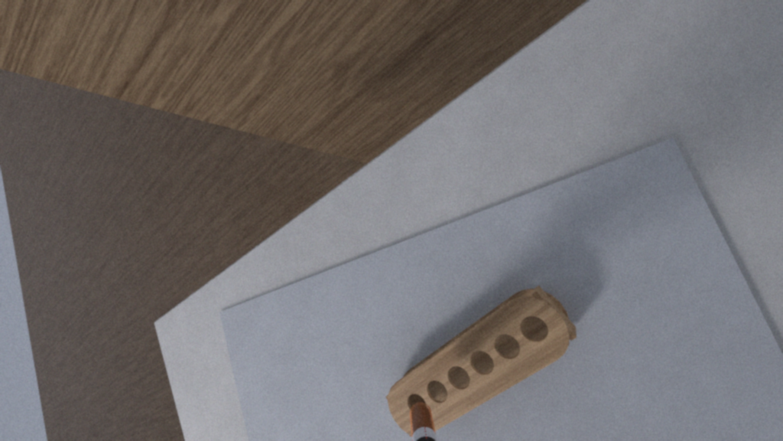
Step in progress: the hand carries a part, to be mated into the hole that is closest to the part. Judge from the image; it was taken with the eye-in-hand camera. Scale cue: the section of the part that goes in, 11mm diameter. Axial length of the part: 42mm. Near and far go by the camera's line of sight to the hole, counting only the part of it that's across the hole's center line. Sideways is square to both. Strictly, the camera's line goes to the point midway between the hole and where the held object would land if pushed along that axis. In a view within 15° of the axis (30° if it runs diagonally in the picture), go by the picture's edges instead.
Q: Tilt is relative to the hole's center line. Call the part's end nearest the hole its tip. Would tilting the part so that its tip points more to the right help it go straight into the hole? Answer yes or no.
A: yes

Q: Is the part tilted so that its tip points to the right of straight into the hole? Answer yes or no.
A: no

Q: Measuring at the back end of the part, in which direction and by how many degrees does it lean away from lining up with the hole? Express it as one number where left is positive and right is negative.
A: -24°

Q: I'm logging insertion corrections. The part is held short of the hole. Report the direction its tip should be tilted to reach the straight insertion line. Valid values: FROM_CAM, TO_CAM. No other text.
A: TO_CAM

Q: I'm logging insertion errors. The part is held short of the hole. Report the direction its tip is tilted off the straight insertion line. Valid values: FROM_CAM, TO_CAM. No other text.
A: FROM_CAM

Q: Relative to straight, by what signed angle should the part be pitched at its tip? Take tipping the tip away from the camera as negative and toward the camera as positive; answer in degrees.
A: +18°
